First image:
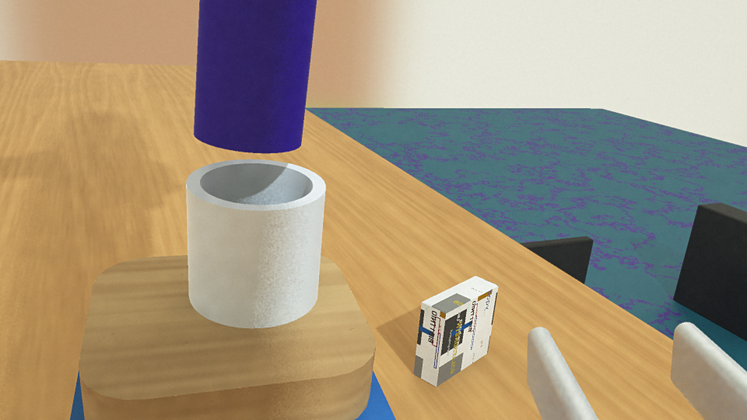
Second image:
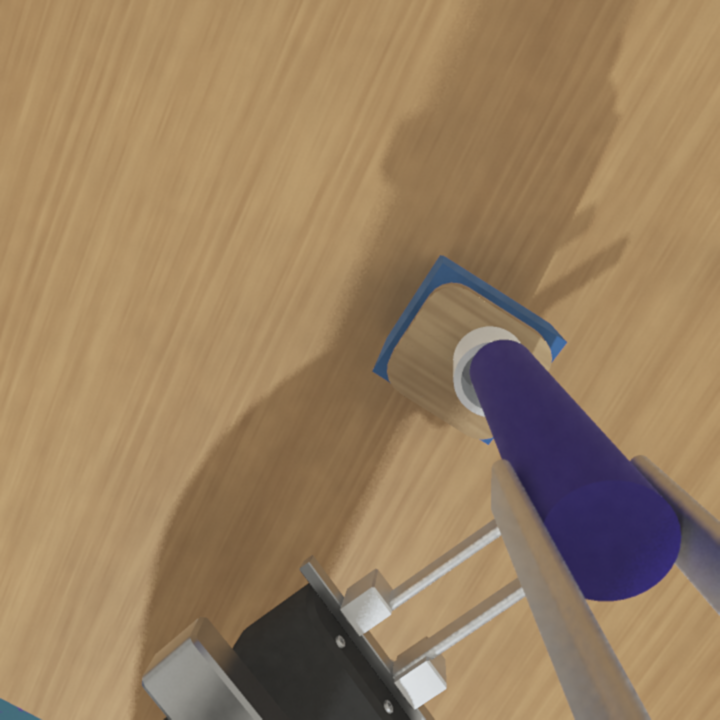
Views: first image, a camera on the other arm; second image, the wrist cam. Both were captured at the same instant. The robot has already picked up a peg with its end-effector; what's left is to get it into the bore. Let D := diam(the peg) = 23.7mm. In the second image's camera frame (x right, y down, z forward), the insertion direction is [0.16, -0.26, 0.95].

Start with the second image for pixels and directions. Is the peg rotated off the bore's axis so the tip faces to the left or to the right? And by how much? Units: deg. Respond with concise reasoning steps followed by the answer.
Tip at (502, 371)
50 mm back along its center line: (533, 420)
If it were straight, that would be at (519, 421)
The difference has a component of 13.7 px to the right
At about 3.75 px/mm, that's 13.7 / 3.75 = 3.7 mm
Its rear end leans asin(3.7 / 50) = 4° that way, so its tip points to the left
Final answer: left, 4°
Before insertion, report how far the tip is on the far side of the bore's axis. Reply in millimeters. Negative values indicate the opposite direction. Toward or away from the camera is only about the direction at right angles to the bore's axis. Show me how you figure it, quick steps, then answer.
The second image: tip at (502, 371), bore at (493, 380)
The first image: tip at (248, 137), bore at (257, 182)
Let g be the gap along the axis, d the offset away from the second image's camera, and s the offset to the right in the second image
s ≈ 4.0 mm
In the second image it looks -2.5 mm out along the axis: 0.3 g + 0.95 d - 0.03 s = -2.5
In the first image it looks 9.9 mm out along the axis: 0.93 g - 0.2 d + 0.32 s = 9.9
Solving: g = 8.2 mm, d = -5.1 mm
Final answer: -5.1
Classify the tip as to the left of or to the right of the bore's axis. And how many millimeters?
right, 4.0 mm
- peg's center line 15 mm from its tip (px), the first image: (253, 70)
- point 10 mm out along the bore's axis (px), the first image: (258, 139)
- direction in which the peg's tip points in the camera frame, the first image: [-0.15, 0.93, 0.35]
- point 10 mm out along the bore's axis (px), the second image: (496, 388)
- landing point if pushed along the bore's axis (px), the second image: (500, 365)
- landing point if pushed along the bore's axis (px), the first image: (247, 172)
